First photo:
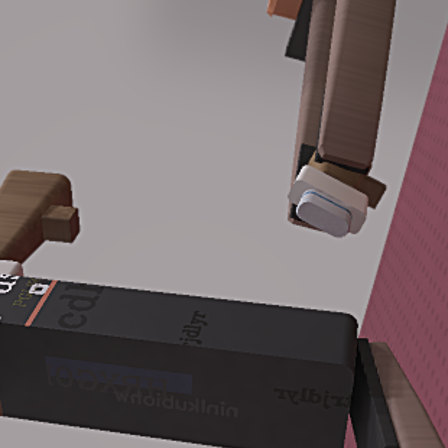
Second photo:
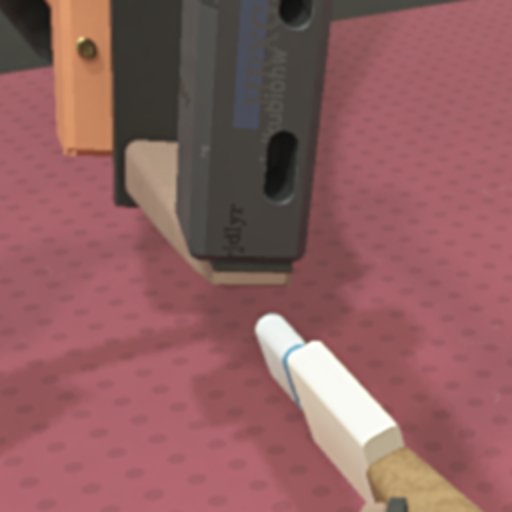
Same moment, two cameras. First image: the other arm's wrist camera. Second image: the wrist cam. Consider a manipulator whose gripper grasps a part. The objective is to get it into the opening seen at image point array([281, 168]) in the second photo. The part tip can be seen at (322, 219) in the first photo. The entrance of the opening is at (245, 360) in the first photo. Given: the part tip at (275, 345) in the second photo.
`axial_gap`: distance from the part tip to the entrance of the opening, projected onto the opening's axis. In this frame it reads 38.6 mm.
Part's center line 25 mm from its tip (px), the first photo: (330, 195)
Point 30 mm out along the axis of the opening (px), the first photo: (267, 272)
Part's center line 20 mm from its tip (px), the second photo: (345, 424)
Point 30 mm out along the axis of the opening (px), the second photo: (326, 255)
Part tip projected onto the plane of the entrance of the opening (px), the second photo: (224, 221)
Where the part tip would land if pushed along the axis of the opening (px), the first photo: (305, 327)
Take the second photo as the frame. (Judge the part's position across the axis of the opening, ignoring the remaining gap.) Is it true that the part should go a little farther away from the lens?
No
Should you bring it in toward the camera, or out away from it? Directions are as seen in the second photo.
In toward the camera
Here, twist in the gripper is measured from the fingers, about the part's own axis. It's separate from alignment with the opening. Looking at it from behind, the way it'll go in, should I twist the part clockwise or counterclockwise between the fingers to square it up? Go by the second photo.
clockwise
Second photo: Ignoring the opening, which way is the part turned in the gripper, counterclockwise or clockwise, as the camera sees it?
It's turned counterclockwise in the gripper.
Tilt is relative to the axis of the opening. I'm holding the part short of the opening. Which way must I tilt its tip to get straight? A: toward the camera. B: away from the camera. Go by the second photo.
B
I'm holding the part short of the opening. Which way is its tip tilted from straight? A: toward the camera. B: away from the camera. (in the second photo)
A
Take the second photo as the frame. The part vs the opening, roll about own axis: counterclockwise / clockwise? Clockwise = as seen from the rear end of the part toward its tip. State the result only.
Counterclockwise
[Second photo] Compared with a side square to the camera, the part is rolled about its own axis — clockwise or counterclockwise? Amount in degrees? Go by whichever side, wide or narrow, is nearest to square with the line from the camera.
17° clockwise
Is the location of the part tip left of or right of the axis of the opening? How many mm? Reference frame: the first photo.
8.9 mm right
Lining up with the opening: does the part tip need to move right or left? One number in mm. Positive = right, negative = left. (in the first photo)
-8.9
